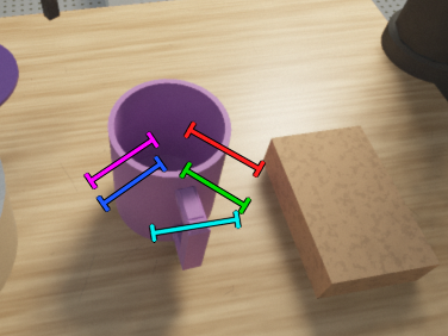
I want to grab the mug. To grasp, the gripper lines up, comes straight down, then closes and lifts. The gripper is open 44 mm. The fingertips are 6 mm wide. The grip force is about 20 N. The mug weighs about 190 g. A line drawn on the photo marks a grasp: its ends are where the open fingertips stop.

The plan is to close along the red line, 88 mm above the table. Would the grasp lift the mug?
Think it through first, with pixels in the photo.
Open fingertips: (189, 129) and (259, 168)
Way in: clear.
Between the pads: nothing. They close 3 mm short of it.
Answer: No
